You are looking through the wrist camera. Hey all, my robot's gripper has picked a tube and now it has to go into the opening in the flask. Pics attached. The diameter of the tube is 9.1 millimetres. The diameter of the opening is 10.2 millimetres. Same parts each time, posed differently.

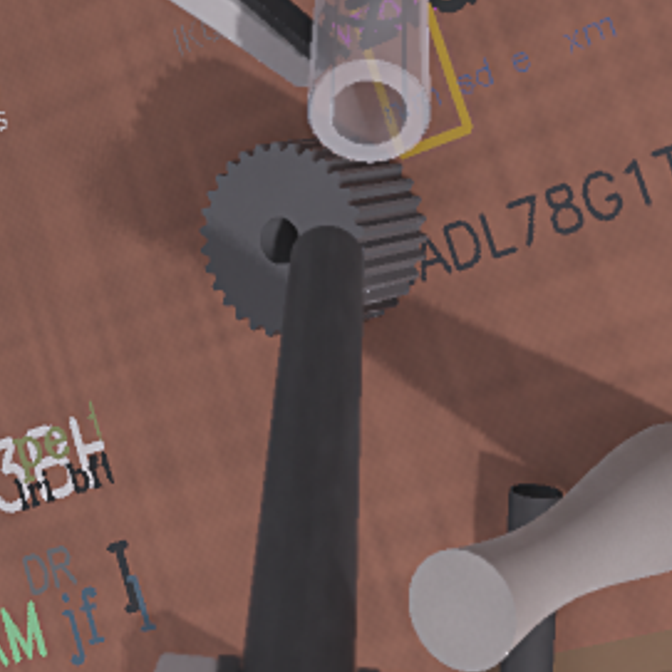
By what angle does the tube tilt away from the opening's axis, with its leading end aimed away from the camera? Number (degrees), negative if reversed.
16

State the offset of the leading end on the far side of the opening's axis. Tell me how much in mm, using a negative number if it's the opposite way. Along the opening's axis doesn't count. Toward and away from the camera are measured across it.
7

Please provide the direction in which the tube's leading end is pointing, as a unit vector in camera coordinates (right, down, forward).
[0.08, -0.25, 0.96]

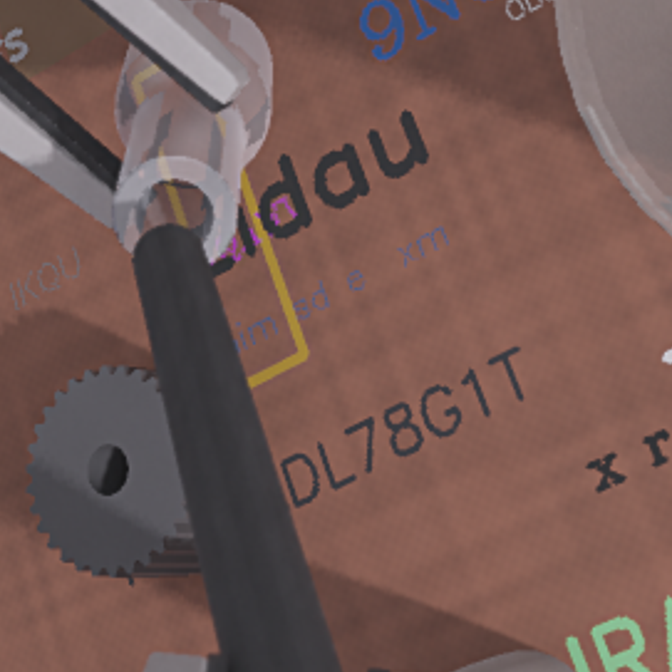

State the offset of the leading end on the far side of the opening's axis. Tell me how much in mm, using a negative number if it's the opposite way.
1

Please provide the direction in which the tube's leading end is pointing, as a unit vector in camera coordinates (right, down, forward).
[-0.12, -0.25, 0.96]

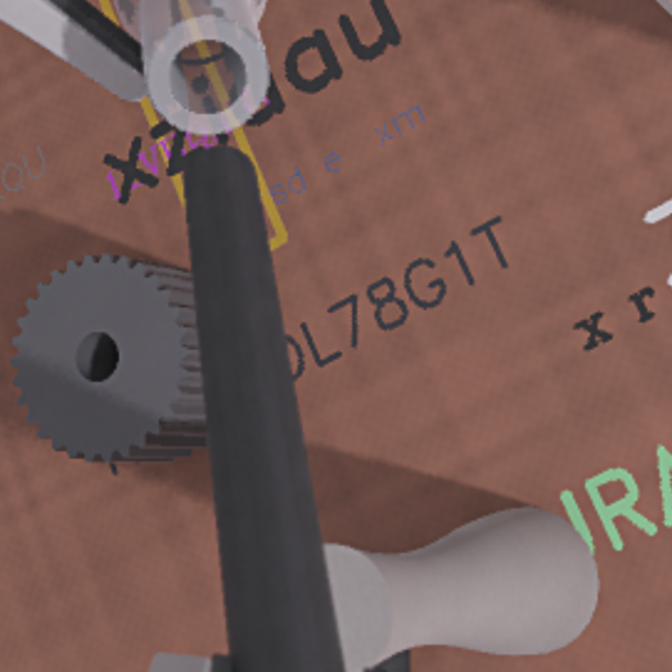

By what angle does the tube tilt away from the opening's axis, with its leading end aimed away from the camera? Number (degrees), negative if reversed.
-6

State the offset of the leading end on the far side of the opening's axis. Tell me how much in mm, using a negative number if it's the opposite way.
7

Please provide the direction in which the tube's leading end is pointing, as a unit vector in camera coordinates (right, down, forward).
[-0.06, -0.37, 0.93]

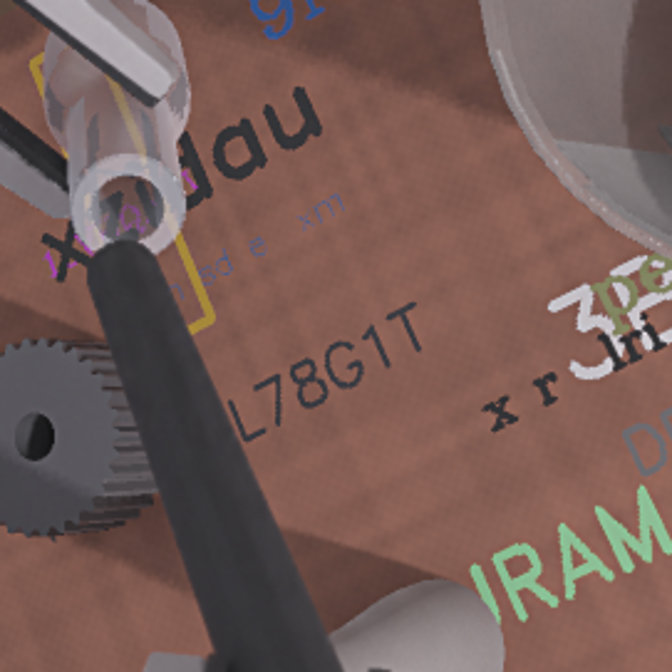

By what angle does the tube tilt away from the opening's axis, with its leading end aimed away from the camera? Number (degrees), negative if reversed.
3

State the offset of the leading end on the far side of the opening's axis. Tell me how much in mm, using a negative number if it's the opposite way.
-4

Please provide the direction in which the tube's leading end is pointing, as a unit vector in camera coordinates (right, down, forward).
[-0.19, -0.23, 0.95]

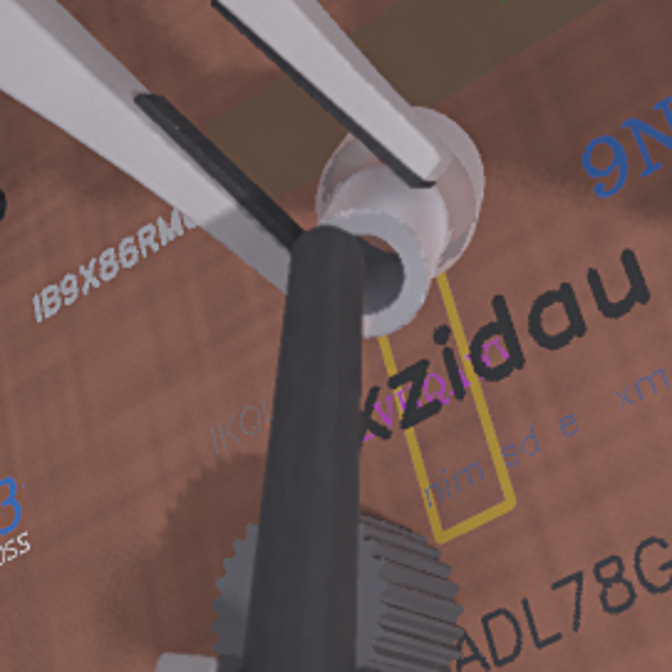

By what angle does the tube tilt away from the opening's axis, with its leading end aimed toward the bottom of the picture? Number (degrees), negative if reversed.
-9

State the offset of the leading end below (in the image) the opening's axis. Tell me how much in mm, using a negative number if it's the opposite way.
-2

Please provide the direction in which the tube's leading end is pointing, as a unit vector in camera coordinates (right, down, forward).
[0.08, -0.25, 0.96]
